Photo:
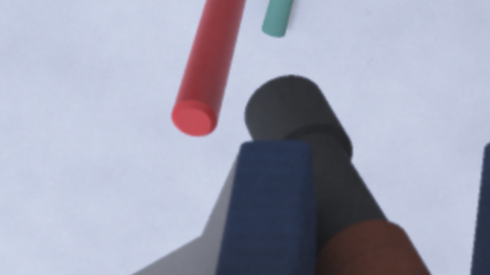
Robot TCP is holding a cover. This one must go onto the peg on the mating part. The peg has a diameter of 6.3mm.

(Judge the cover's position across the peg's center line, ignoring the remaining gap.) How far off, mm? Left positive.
-11.2 mm

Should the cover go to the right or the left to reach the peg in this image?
The left

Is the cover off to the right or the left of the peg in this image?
The right

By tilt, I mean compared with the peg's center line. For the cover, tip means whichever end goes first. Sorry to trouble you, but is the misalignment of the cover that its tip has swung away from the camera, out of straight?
Yes

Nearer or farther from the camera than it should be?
nearer

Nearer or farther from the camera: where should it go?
farther

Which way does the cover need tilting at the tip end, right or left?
Right
